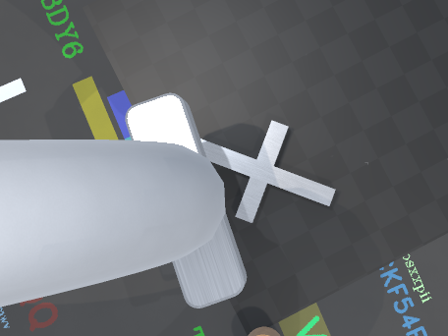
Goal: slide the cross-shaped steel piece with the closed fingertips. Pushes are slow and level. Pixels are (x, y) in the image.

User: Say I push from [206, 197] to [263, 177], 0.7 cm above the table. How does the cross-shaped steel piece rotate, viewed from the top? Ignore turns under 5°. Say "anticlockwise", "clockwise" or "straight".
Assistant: anticlockwise
